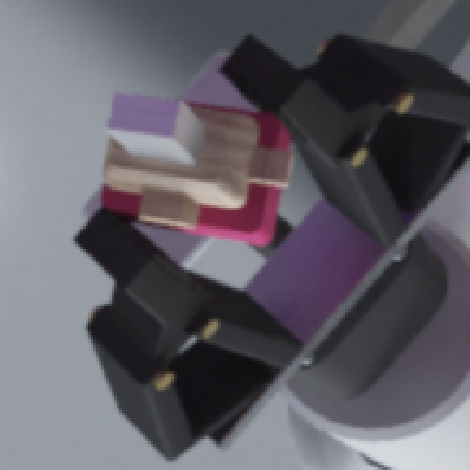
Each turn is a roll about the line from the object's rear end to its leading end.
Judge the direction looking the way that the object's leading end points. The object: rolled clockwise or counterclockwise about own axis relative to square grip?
clockwise
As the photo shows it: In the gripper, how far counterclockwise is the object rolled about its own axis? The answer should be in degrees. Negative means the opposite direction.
31
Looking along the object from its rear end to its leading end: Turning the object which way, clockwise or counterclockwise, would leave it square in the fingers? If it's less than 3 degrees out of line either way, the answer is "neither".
counterclockwise
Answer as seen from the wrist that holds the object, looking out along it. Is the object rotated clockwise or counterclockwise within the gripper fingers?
clockwise
